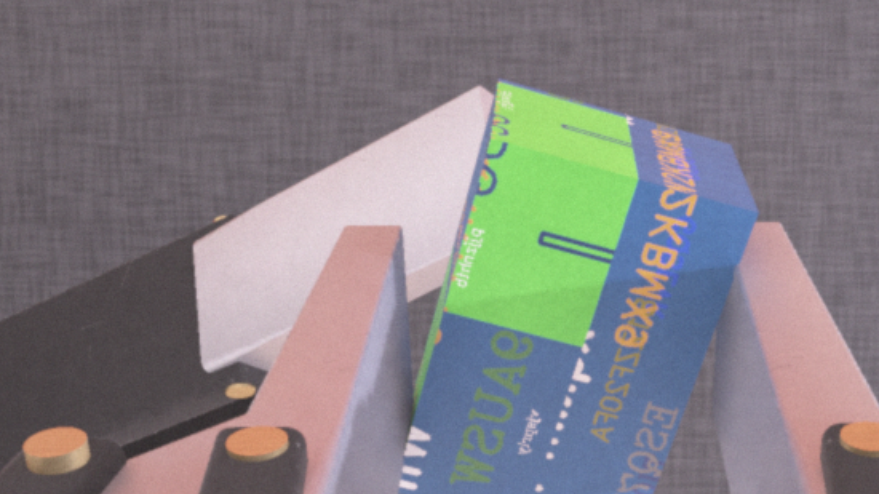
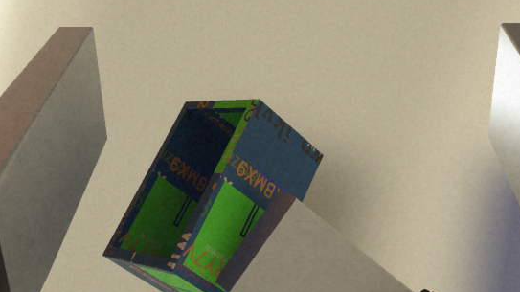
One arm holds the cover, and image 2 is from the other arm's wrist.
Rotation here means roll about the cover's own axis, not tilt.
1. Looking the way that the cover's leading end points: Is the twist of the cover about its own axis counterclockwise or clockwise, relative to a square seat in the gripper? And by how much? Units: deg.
clockwise, 17°
